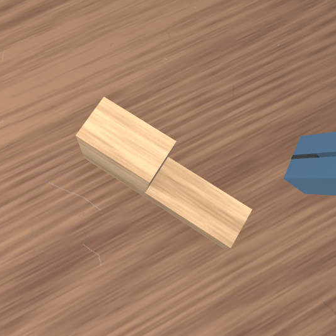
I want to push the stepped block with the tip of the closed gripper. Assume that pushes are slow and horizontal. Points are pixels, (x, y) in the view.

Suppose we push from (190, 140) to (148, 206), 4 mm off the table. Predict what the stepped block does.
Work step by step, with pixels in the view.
In the view, it goes mostly down.
The center of mass is at (146, 165). Projected to the push's height, it's at (144, 171).
The push's line passes right of the center of mass.
Pushing down, right of the center of mass, turns it clockwise.
Answer: It slides, and turns clockwise by about 50° (seen from above).
